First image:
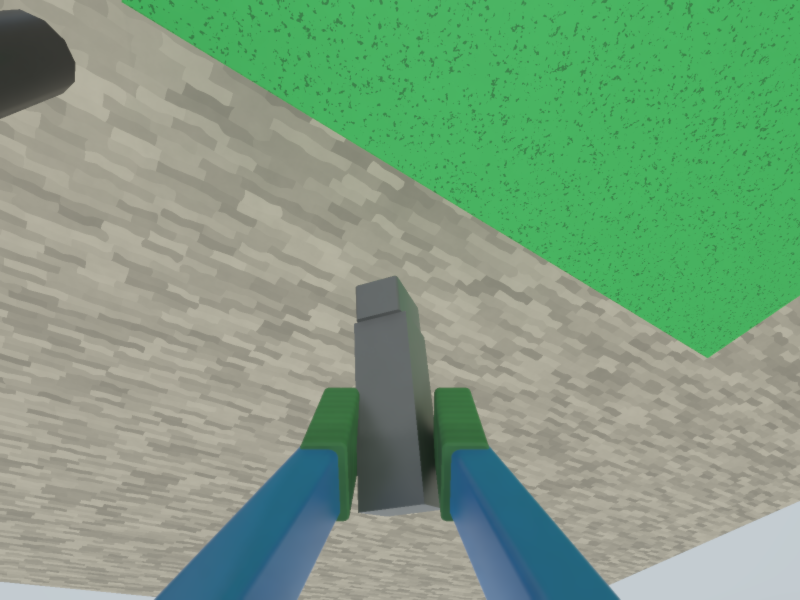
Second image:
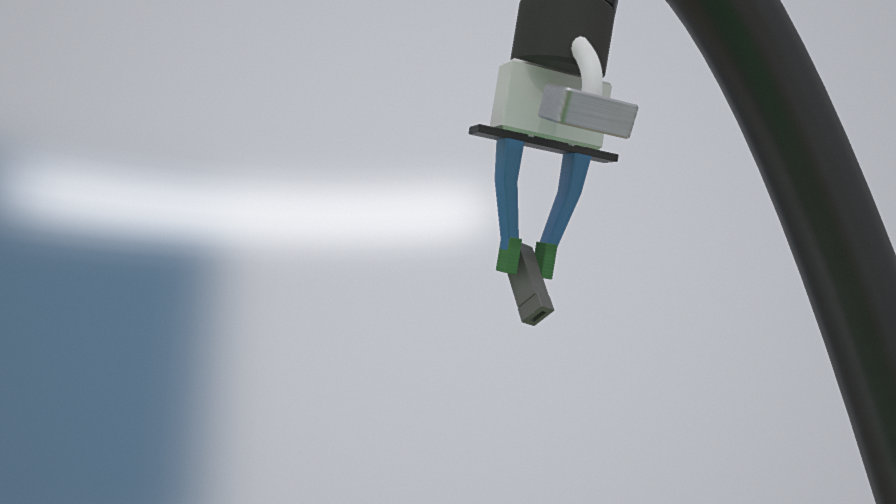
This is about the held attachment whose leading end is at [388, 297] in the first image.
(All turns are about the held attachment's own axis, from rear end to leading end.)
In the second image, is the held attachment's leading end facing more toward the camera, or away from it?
toward

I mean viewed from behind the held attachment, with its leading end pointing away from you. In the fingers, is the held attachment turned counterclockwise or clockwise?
counterclockwise

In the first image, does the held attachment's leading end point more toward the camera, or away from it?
away

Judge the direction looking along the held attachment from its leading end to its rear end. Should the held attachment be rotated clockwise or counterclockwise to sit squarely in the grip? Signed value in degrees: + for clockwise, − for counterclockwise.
-19

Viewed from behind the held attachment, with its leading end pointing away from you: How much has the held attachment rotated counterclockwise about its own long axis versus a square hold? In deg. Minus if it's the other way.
19
